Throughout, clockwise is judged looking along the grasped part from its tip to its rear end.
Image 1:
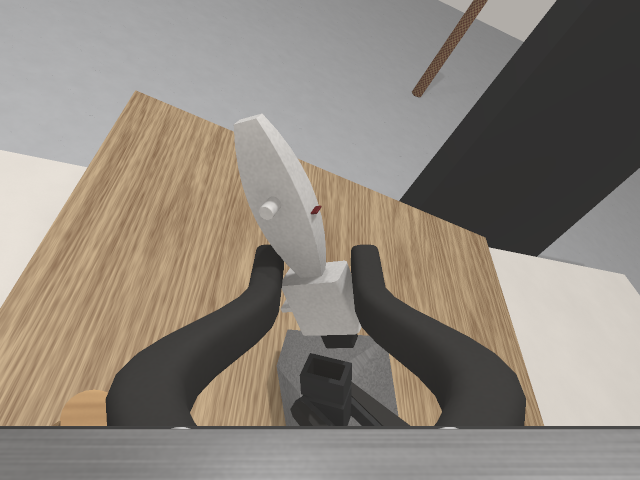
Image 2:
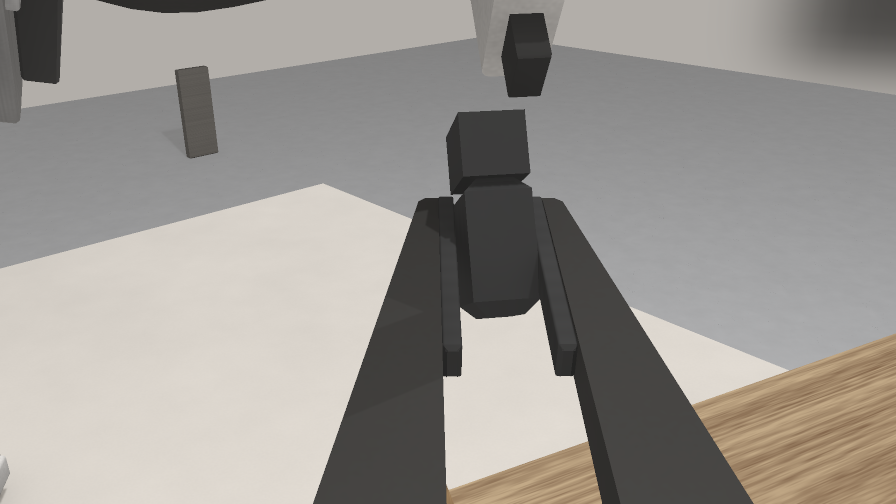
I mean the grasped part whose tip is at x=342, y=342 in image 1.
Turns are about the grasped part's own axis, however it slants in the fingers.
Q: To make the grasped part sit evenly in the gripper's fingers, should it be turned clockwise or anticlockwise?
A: Clockwise

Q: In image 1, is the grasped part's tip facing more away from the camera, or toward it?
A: Away

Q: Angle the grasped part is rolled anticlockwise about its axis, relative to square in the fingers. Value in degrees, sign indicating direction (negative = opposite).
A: 21
